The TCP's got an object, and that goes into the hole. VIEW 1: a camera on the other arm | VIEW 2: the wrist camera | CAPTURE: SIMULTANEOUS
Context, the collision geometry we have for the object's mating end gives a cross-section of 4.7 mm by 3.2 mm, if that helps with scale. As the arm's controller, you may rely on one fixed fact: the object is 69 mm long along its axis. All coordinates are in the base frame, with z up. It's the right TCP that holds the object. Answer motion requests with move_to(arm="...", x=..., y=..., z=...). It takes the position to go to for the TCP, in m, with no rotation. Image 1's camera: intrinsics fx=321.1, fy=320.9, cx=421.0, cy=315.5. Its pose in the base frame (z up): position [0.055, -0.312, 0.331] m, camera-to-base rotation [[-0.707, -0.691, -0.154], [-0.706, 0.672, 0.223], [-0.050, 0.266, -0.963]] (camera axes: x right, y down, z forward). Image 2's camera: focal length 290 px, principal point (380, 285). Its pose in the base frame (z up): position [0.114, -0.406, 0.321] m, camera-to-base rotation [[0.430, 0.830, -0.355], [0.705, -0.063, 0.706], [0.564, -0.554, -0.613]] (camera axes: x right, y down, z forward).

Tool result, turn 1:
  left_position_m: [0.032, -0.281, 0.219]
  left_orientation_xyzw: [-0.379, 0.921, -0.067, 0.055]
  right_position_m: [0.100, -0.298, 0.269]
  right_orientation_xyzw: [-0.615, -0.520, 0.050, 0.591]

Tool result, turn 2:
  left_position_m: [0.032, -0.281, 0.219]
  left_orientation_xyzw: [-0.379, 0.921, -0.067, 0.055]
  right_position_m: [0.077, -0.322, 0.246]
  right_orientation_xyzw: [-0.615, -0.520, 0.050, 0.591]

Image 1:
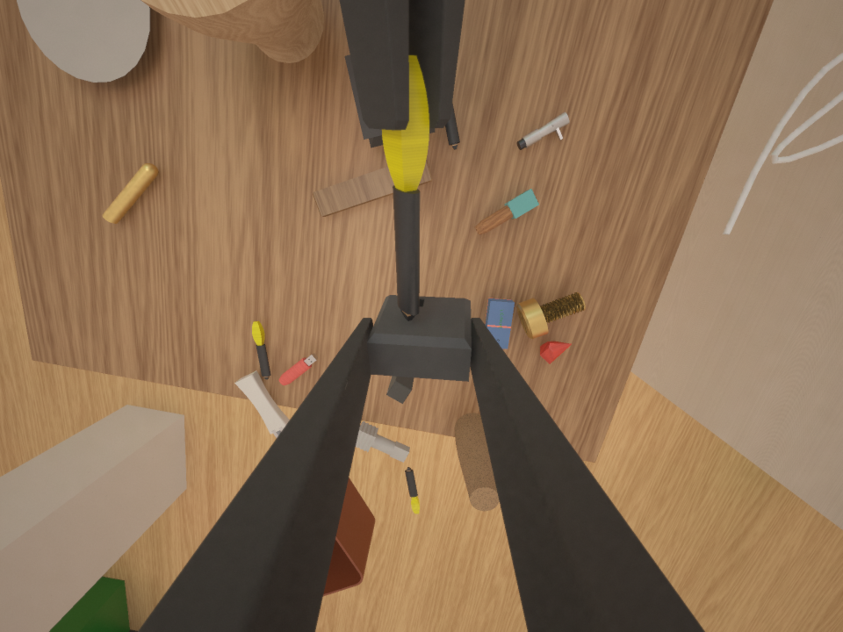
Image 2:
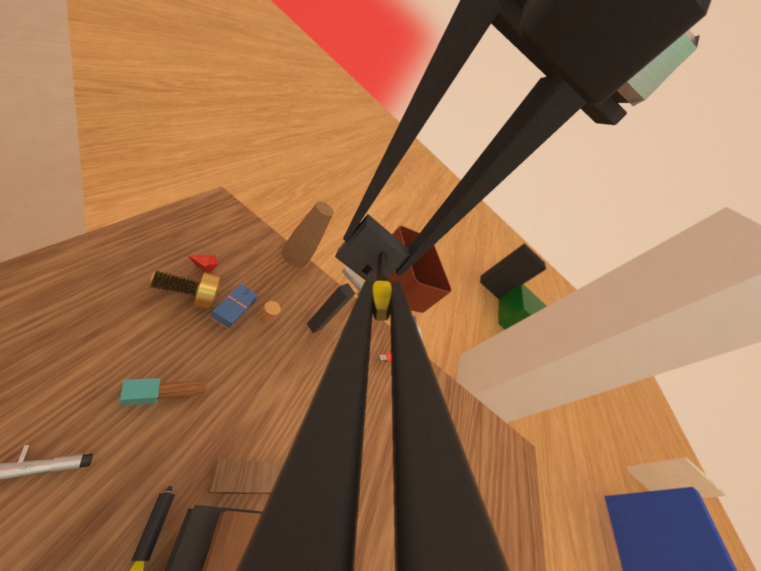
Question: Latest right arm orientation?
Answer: [-0.615, -0.520, 0.050, 0.591]

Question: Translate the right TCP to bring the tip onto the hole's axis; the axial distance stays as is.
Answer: move_to(arm="right", x=0.078, y=-0.326, z=0.234)

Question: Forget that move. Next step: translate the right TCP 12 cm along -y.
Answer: move_to(arm="right", x=0.077, y=-0.442, z=0.246)

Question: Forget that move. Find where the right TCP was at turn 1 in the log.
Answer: [0.100, -0.298, 0.269]
